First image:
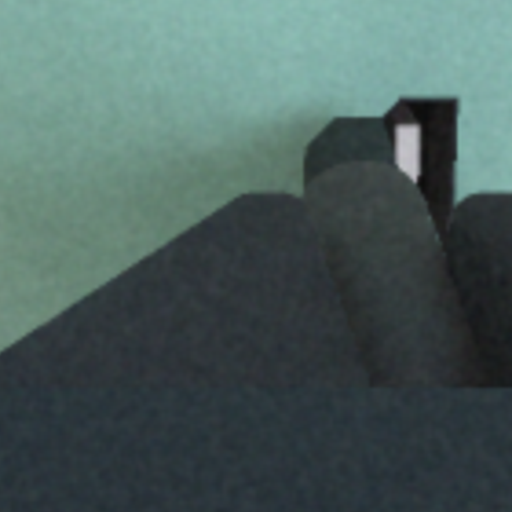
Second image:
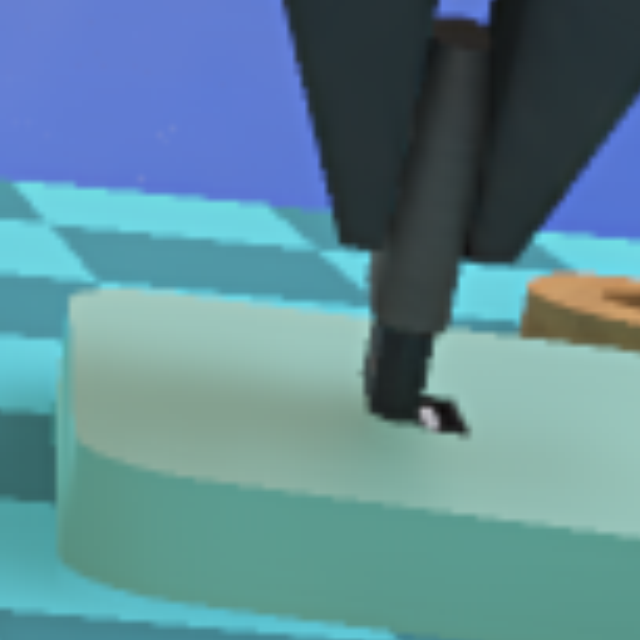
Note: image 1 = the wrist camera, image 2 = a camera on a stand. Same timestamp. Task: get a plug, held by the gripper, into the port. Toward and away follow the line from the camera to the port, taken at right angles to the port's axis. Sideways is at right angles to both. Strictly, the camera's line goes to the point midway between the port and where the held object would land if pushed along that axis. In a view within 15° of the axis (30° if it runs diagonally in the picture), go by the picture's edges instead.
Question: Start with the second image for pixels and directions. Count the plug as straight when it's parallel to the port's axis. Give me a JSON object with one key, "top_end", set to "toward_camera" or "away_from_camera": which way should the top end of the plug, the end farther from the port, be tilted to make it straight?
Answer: {"top_end": "away_from_camera"}

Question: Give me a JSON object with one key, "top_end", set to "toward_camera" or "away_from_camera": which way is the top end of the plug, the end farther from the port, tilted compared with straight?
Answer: {"top_end": "toward_camera"}

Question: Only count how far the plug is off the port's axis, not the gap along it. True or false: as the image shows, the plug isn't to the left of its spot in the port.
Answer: False
